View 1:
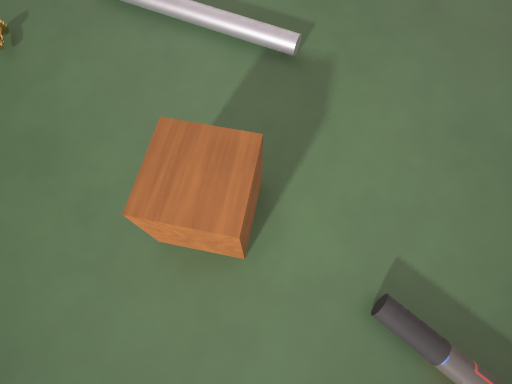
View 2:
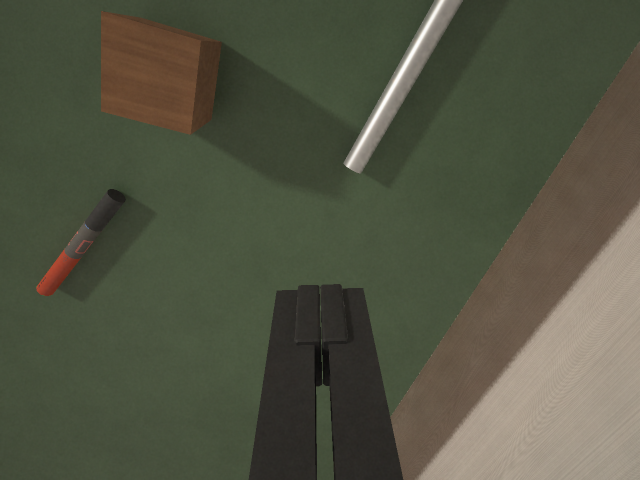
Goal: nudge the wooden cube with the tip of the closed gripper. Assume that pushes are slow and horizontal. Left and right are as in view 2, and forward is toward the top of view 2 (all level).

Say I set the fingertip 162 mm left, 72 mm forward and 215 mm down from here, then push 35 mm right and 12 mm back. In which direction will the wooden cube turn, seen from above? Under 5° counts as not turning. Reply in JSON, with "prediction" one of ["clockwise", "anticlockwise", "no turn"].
{"prediction": "no turn"}
